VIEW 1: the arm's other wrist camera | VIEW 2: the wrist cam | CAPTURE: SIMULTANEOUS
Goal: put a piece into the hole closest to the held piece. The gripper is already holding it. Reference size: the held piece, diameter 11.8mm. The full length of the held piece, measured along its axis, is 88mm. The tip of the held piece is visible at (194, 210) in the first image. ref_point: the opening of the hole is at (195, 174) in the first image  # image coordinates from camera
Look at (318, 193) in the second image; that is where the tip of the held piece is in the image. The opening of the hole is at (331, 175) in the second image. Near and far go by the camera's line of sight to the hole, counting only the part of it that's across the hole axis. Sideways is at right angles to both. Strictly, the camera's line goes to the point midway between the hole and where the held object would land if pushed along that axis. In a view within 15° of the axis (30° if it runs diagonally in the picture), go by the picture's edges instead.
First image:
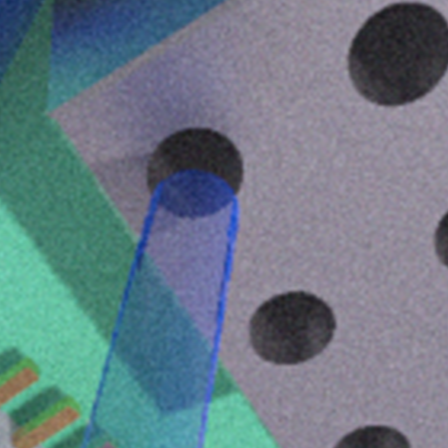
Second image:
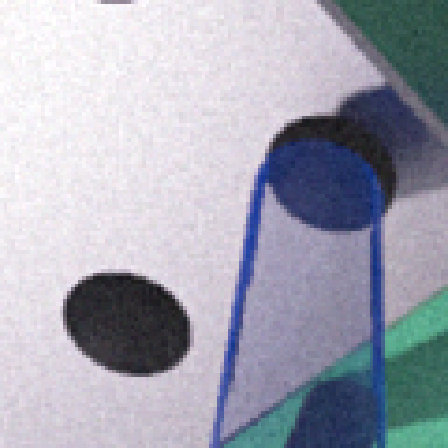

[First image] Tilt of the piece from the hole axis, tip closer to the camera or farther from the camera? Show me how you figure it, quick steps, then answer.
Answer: Tip at (194, 210)
30 mm back along its center line: (166, 337)
If it were straight, that would be at (210, 347)
The difference has a component of 13.2 px closer to the camera
At about 7.52 px/mm, that's 13.2 / 7.52 = 1.8 mm
Its back end leans asin(1.8 / 30) = 3° that way, so its tip points farther from the camera
Answer: Farther
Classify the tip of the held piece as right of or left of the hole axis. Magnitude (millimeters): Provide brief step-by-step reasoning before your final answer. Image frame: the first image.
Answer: Tip at (194, 210), hole at (195, 174)
Gap along the axis ≈ 7.4 mm
Pushed straight in, it lands at (191, 182)
Its miss has a component of 4.6 px left
Scale that way ≈ 7.63 px/mm
Offset = 4.6 / 7.63 = 0.6 mm
Answer: Left, 0.6 mm
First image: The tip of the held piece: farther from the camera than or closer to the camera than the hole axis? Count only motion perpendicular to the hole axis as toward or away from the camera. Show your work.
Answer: The first image: tip at (194, 210), hole at (195, 174)
The second image: tip at (318, 193), hole at (331, 175)
Let g be the gap along the axis, d the offset away from the first image's camera, and s the offset to the right in the first image
s ≈ -0.6 mm
In the first image it looks 4.4 mm out along the axis: 0.46 g + 0.89 d = 4.4
In the second image it looks 2.1 mm out along the axis: 0.43 g - 0.65 d + 0.63 s = 2.1
Solving: g = 7.4 mm, d = 1.1 mm
Answer: Farther
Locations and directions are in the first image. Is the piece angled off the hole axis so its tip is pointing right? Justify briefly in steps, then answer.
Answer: Tip at (194, 210)
30 mm back along its center line: (166, 337)
If it were straight, that would be at (210, 347)
The difference has a component of 41.8 px left
At about 9.09 px/mm, that's 41.8 / 9.09 = 4.6 mm
Its back end leans asin(4.6 / 30) = 9° that way, so its tip points right
Answer: Yes
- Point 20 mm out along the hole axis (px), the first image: (204, 254)
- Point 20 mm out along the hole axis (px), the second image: (287, 261)
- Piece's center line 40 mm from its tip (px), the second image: (302, 416)
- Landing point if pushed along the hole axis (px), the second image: (333, 164)
